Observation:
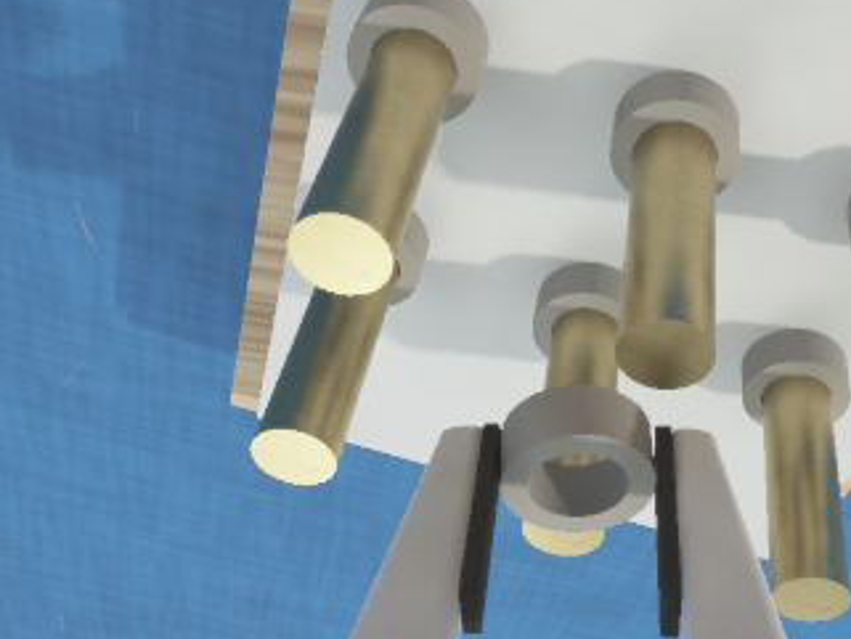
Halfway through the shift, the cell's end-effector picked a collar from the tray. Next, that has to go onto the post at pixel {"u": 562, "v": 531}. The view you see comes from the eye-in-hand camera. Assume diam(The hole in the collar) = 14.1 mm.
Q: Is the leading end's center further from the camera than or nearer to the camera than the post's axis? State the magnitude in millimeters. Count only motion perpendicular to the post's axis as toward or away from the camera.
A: Nearer, 27.8 mm

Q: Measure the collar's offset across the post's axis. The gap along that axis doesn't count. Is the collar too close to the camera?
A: Yes.

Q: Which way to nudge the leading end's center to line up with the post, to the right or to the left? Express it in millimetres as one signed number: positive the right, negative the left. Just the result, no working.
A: -0.2

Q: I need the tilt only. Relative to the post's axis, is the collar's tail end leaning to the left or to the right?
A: Right

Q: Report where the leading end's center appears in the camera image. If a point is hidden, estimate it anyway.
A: x=576, y=434

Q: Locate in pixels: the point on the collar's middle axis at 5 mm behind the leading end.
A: x=577, y=461

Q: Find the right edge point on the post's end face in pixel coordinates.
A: x=603, y=536

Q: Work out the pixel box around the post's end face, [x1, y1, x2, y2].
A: [522, 506, 604, 555]

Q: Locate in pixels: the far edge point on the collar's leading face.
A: x=570, y=481

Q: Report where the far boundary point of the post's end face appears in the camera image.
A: x=560, y=555

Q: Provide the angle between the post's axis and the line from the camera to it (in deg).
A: 55 degrees

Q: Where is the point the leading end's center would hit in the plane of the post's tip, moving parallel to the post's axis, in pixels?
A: x=577, y=422

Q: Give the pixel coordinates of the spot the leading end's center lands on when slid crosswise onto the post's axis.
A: x=561, y=543

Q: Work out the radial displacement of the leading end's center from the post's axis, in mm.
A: 27.8 mm
